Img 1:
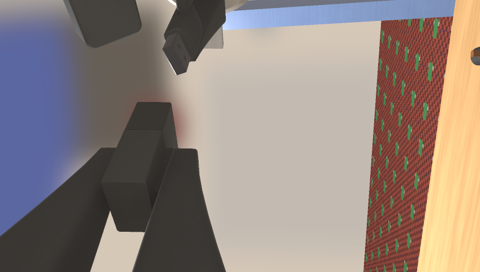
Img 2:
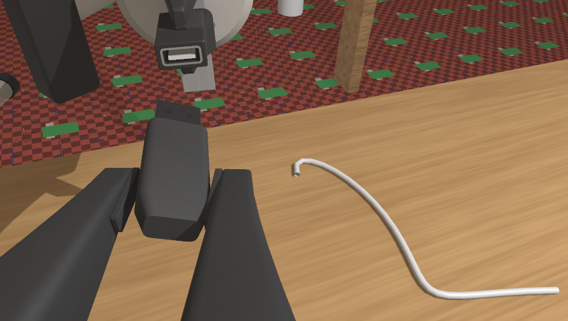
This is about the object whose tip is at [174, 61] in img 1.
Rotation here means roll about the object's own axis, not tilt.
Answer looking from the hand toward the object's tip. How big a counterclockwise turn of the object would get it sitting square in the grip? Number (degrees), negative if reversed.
20
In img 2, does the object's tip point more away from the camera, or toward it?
away
